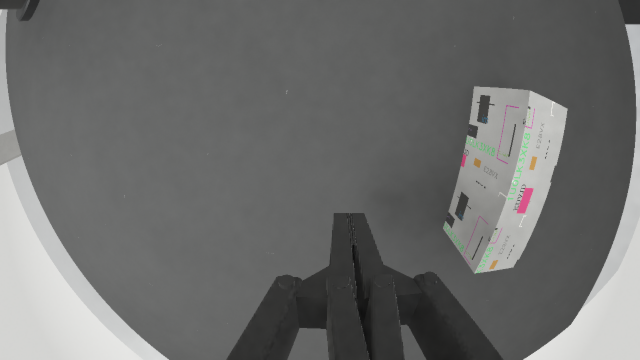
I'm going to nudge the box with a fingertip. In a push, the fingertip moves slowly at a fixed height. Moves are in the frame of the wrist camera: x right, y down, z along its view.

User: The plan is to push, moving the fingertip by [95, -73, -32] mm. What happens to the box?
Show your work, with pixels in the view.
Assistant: The push goes from [348, 228] to [533, 79].
In the view, it goes mostly right.
The center of mass is at [503, 178]. Projected to the push's height, it's at [515, 185].
The push's line passes above the center of mass.
Pushing right, above the center of mass, turns it clockwise.
Answer: It slides, and turns clockwise by about 20° (seen from above).
